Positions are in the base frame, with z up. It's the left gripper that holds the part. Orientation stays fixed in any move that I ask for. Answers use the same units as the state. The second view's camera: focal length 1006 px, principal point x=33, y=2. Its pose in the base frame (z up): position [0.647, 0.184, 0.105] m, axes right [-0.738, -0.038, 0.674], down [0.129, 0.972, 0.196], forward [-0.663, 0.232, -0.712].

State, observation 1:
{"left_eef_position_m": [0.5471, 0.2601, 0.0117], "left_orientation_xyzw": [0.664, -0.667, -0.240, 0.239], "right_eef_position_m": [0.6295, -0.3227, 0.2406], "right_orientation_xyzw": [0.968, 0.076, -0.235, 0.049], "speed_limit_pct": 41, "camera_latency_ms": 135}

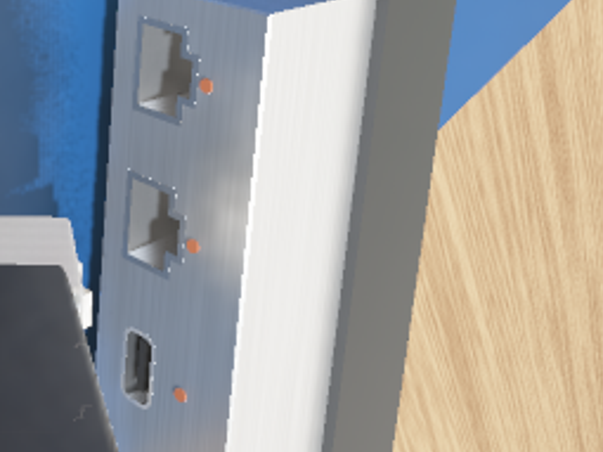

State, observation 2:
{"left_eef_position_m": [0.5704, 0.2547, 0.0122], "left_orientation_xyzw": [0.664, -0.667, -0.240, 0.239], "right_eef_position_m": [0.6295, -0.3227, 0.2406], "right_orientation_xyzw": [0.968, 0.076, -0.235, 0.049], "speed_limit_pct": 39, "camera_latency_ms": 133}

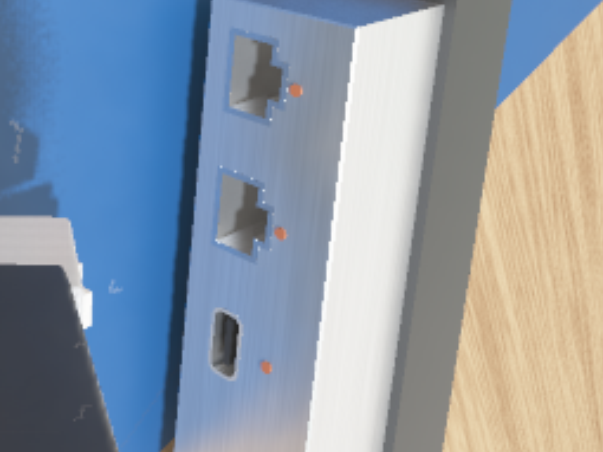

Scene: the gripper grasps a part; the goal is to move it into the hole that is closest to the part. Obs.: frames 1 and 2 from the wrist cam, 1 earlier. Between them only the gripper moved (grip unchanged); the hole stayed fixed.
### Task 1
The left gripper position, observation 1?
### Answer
[0.5471, 0.2601, 0.0117]
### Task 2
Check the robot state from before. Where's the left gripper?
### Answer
[0.5704, 0.2547, 0.0122]
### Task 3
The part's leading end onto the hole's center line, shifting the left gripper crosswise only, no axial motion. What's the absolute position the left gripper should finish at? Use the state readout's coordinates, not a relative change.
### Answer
[0.5704, 0.2546, 0.0120]
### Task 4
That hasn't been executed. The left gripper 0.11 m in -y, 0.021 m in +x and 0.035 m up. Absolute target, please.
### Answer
[0.5914, 0.1447, 0.0472]
